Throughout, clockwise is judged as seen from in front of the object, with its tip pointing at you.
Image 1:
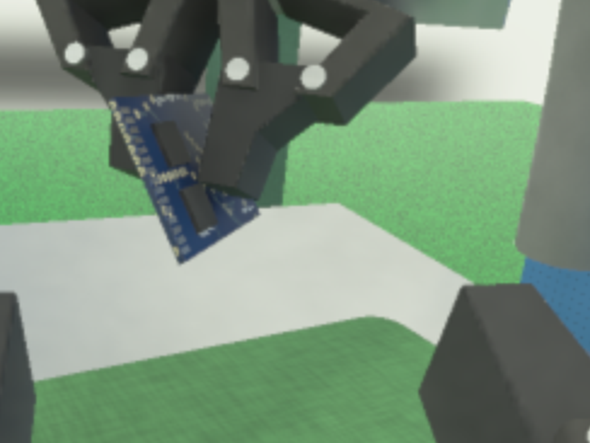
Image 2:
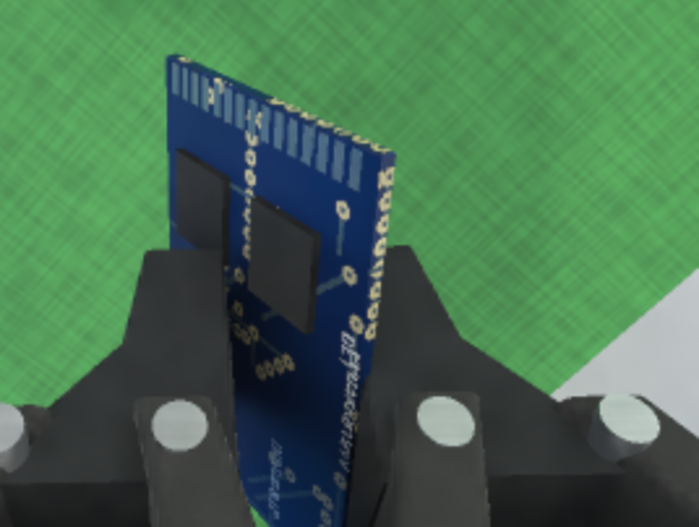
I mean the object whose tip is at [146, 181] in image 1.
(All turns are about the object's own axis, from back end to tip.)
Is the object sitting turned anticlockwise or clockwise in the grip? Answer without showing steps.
Anticlockwise

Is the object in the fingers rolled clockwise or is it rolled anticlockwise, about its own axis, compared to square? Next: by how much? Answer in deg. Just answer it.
Anticlockwise, 31.5°

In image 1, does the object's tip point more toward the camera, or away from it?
Toward
